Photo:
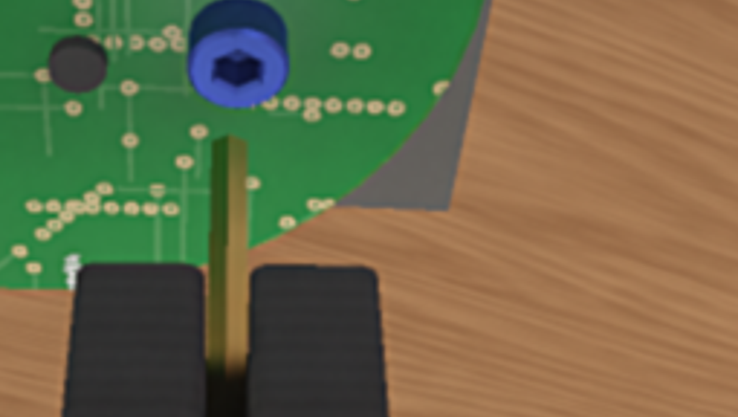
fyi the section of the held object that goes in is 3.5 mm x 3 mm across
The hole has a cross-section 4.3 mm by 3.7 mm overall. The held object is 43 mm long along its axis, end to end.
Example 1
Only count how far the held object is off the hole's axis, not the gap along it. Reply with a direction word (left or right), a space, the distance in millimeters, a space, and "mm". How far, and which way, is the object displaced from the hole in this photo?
left 0.7 mm
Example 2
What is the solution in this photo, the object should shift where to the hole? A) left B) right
B
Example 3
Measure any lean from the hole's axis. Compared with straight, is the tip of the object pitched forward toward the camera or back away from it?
The tip is pitched forward toward the camera.
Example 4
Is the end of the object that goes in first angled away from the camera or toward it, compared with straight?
toward
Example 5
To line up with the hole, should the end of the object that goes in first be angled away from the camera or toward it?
away
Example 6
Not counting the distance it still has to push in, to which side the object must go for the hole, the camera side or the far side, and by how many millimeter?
To the camera side, 2.7 mm.
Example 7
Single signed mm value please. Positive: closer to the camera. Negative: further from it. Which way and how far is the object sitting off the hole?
-2.7
